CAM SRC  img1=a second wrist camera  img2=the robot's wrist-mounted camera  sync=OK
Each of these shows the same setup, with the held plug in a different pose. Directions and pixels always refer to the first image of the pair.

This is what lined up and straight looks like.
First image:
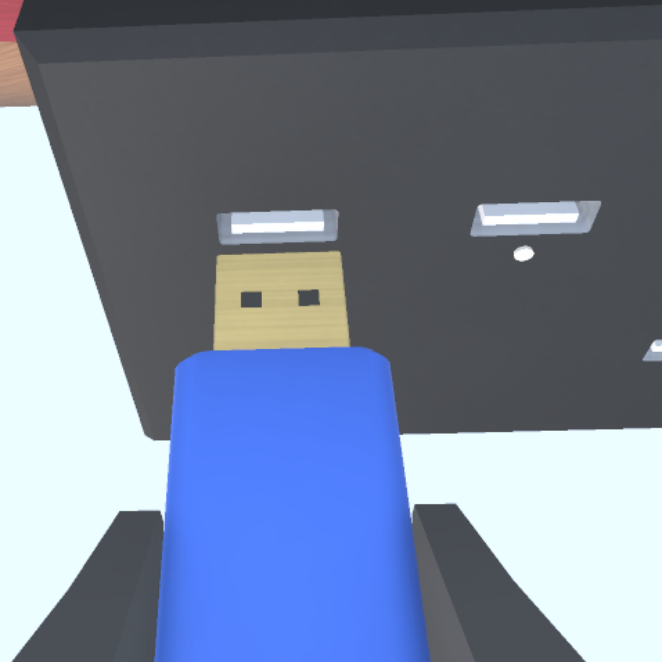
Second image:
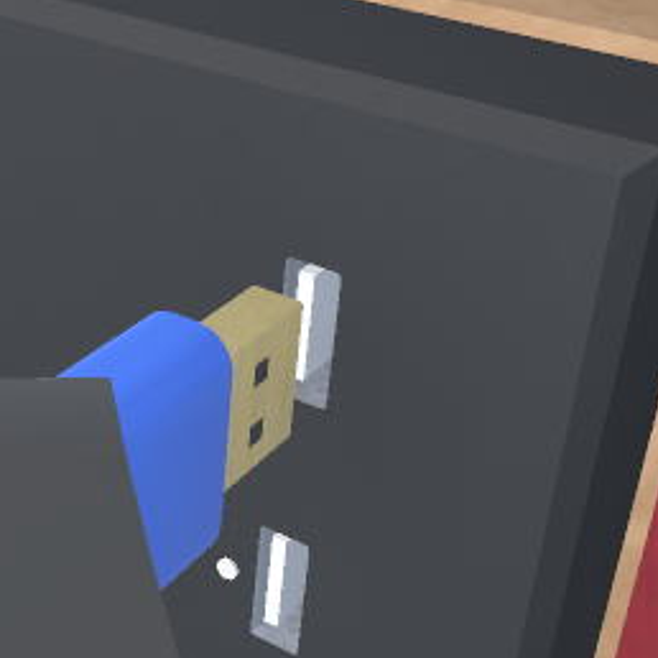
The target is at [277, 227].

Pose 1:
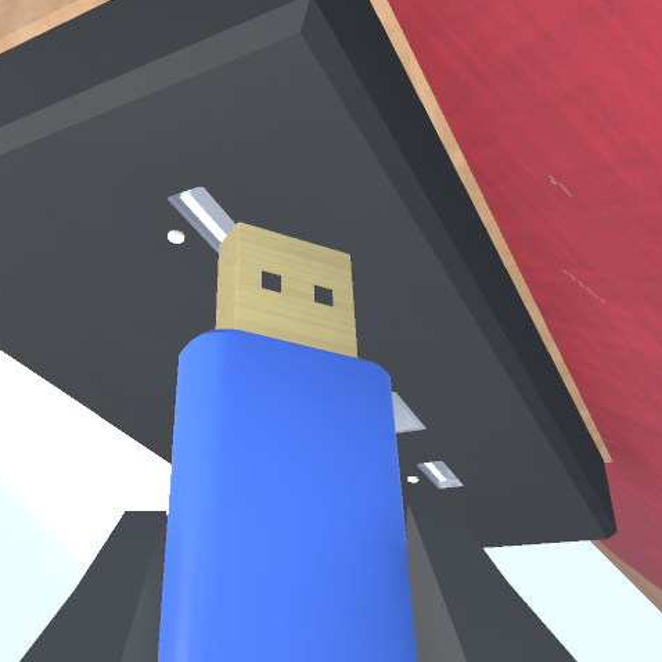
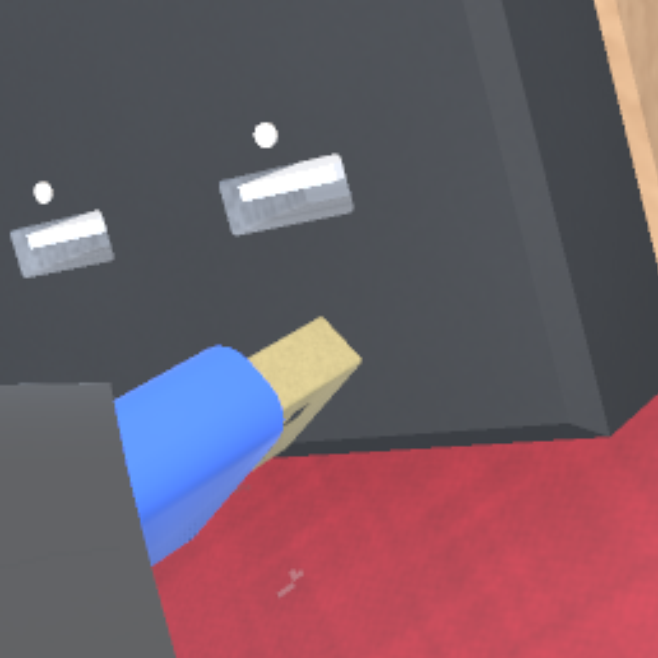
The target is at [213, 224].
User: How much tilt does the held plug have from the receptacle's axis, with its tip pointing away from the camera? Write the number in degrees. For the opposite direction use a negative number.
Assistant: -3
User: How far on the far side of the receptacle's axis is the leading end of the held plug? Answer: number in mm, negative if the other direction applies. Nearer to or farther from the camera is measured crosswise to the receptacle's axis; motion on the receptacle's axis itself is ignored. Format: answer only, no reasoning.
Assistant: -11.6
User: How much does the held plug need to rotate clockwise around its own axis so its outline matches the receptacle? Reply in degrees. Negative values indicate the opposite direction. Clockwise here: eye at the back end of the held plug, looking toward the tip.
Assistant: 34
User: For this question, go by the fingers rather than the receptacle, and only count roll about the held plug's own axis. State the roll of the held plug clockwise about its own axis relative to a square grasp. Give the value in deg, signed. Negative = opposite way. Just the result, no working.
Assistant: 28
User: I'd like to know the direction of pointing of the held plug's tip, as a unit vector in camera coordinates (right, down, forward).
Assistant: [0.01, -0.83, 0.56]
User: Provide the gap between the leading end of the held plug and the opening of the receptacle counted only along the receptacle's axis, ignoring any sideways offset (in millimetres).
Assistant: 11.3

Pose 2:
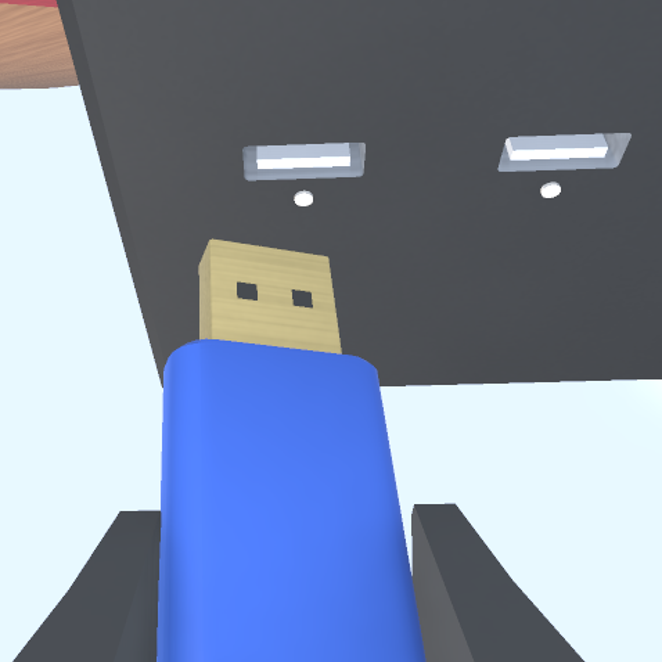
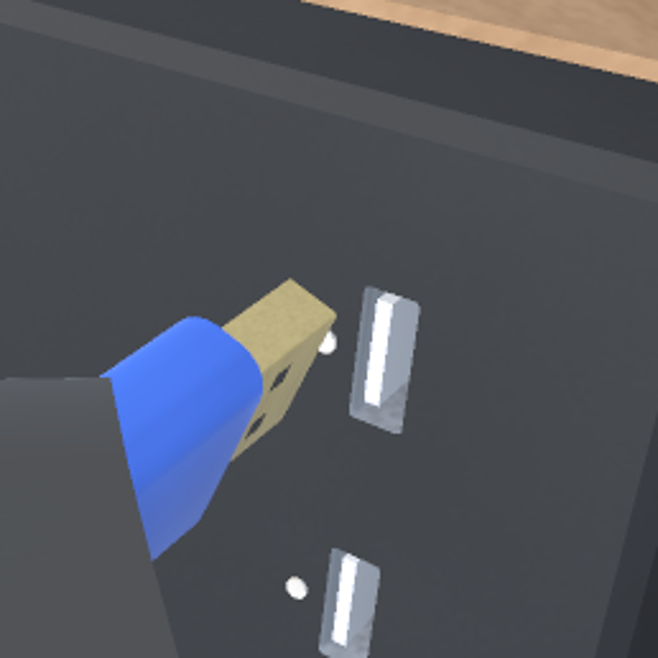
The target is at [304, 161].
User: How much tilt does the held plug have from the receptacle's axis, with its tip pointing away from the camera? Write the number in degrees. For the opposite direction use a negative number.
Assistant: -1
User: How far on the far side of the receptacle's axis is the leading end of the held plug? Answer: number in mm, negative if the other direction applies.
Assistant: 3.3
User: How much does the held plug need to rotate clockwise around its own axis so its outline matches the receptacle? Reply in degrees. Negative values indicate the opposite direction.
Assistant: -20
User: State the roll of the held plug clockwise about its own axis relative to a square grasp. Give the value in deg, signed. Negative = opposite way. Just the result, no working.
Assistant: 20
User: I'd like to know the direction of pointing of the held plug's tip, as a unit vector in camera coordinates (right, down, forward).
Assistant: [-0.05, -0.79, 0.62]
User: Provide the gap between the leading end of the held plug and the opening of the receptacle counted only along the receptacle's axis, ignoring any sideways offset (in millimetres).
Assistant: 10.0

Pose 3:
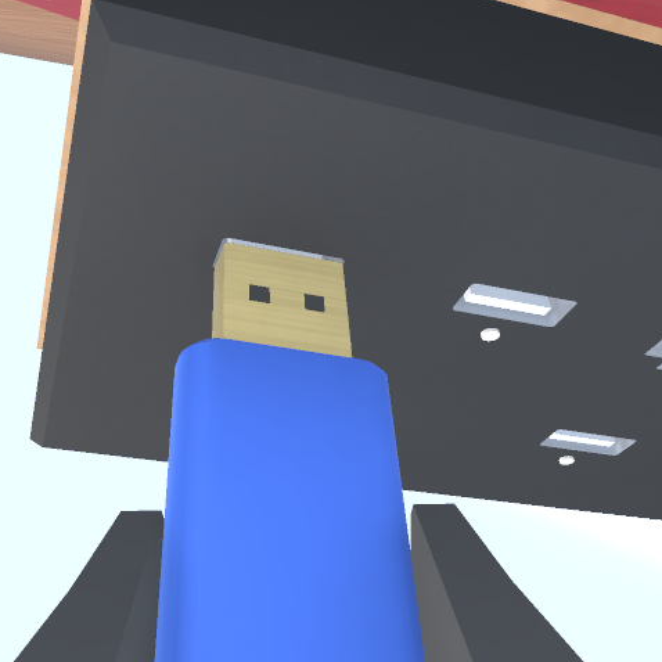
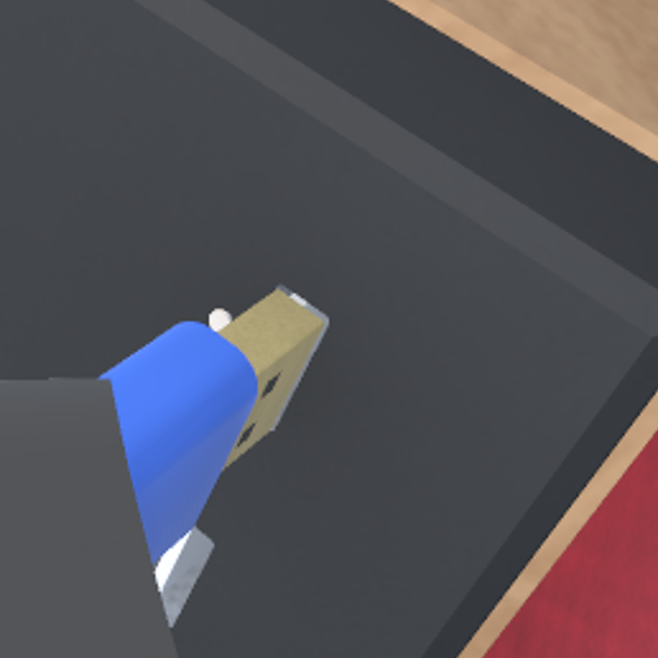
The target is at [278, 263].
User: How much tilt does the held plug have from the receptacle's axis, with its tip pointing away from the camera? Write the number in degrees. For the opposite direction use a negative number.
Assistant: 0
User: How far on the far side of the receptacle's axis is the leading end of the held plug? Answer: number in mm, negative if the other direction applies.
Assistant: 0.0
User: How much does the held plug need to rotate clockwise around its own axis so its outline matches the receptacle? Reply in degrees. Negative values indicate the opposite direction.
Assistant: 0
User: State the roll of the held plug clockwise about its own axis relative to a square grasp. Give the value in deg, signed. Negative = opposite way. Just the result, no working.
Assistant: 18
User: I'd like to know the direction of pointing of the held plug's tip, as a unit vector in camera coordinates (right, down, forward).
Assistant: [-0.01, -0.77, 0.64]
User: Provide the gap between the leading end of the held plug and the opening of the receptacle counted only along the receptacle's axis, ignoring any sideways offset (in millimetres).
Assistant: 0.2

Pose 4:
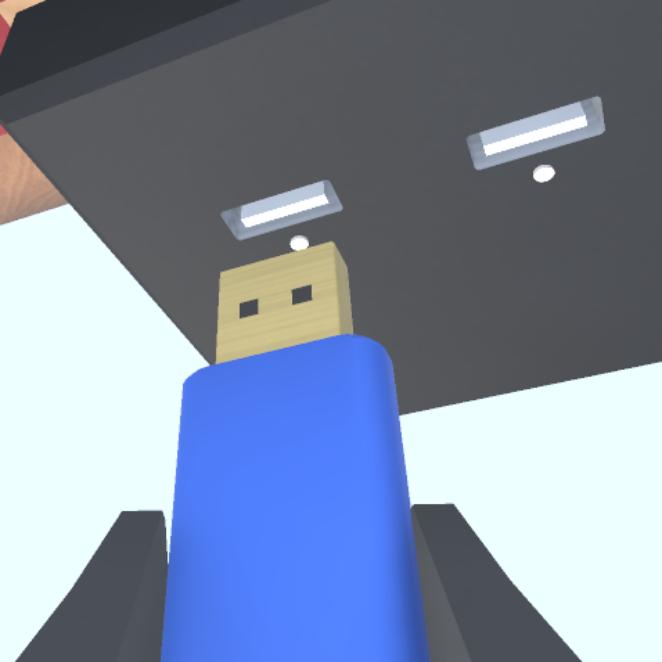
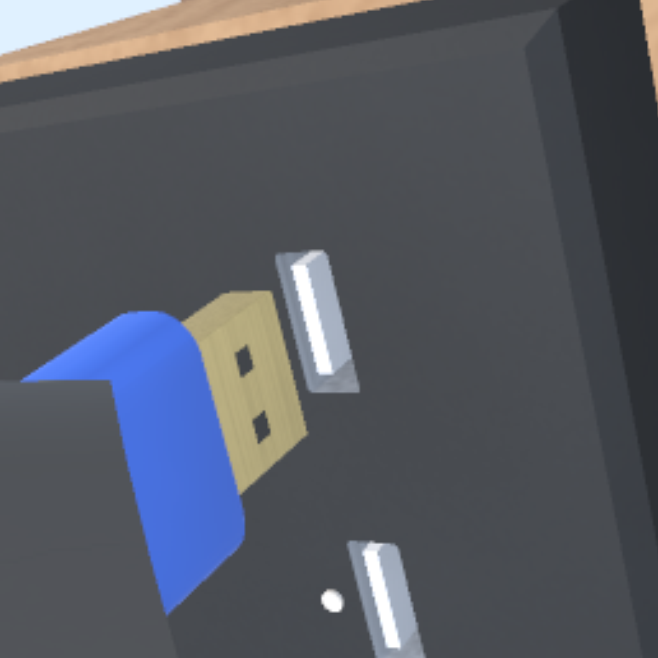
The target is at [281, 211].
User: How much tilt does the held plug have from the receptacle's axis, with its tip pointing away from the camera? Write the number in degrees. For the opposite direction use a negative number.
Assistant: 0
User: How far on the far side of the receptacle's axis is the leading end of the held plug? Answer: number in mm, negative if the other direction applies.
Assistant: 0.1
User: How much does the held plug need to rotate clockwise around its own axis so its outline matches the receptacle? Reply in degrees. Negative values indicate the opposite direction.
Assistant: 0
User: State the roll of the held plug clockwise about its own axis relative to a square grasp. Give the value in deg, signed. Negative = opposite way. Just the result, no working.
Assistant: -21
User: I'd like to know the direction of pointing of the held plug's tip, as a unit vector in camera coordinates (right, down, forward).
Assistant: [0.01, -0.75, 0.66]
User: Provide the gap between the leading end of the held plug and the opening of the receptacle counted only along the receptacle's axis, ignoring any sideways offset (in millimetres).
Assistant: 7.9

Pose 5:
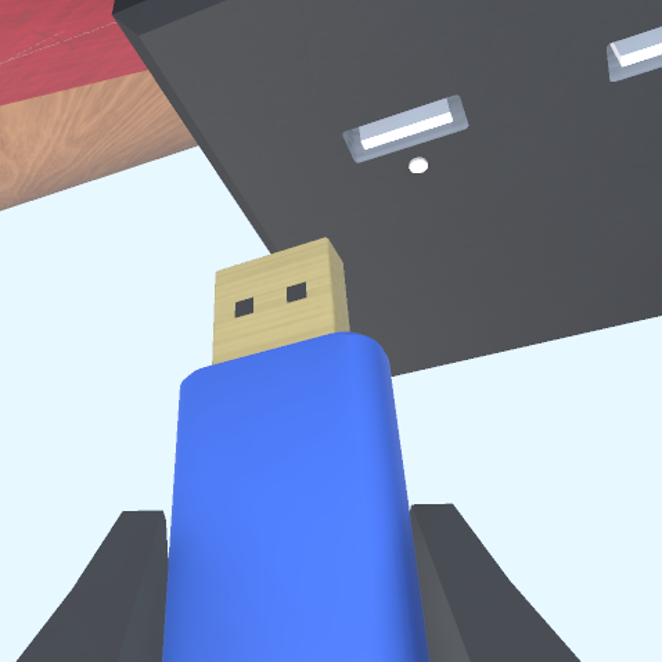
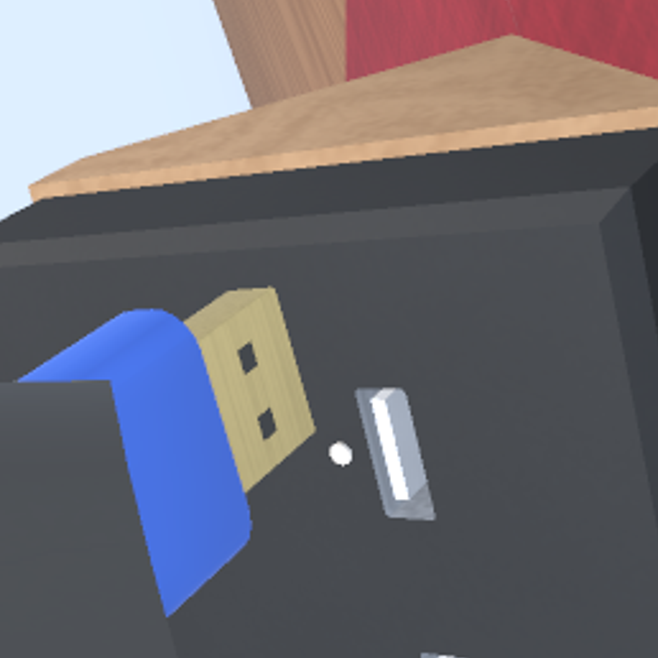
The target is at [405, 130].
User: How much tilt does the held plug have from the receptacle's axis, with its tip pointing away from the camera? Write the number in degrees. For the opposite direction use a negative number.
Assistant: 0
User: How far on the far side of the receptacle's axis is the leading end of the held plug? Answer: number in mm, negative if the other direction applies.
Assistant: 3.8
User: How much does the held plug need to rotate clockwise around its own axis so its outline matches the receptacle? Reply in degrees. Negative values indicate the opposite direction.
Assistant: 2
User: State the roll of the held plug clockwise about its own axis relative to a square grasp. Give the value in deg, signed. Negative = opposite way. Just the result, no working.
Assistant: -23
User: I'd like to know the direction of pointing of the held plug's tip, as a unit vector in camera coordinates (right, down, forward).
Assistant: [-0.01, -0.76, 0.65]
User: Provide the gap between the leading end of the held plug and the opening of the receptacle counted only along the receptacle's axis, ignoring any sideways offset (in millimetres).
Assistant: 13.1
